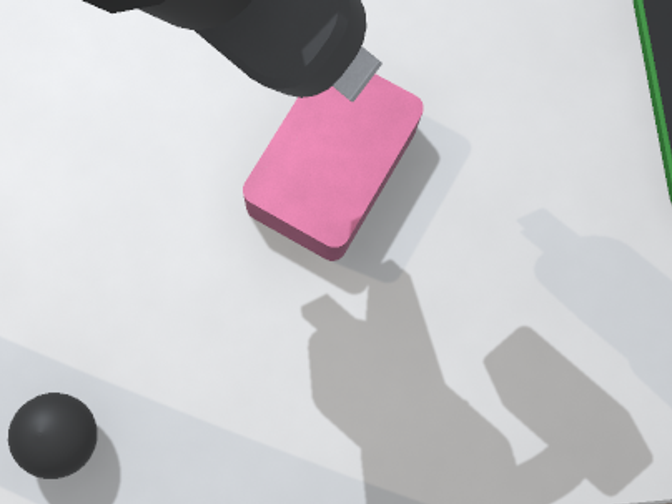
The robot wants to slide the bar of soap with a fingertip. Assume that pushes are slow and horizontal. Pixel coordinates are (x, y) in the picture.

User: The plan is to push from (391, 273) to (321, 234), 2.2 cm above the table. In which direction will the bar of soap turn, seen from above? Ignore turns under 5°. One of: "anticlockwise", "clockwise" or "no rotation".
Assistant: clockwise

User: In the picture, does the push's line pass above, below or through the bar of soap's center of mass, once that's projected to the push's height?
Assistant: Below it

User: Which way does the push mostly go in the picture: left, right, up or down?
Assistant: left
